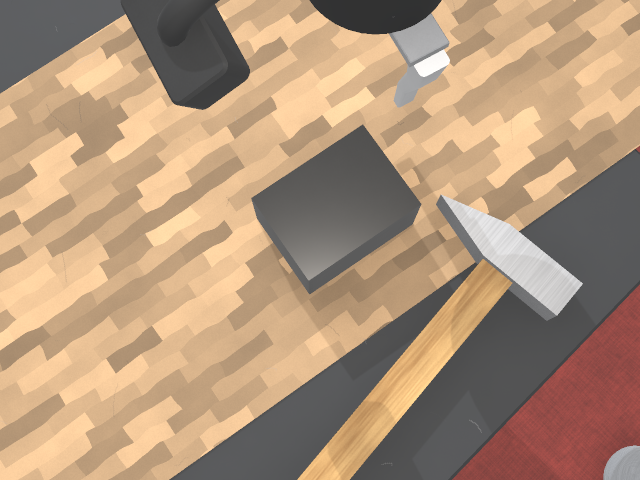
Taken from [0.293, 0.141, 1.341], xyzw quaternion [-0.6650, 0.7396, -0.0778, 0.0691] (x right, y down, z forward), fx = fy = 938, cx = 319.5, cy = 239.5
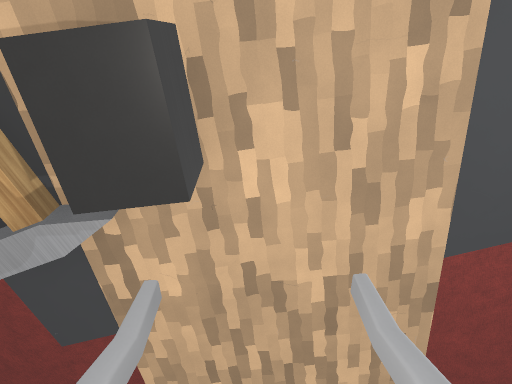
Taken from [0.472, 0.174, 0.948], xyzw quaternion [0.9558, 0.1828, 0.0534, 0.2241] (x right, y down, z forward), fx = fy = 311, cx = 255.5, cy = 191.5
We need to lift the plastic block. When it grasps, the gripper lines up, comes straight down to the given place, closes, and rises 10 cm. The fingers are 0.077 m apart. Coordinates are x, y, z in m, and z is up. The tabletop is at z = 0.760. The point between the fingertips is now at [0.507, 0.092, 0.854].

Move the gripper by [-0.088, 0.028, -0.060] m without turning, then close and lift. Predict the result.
It's held firmly, and lifts cleanly.

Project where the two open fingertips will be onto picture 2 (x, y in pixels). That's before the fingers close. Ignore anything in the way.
[28, 111] and [187, 106]

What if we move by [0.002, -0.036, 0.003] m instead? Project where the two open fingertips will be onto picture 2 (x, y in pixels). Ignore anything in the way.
[142, 352] and [317, 347]

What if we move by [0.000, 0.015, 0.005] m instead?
[166, 272] and [375, 266]
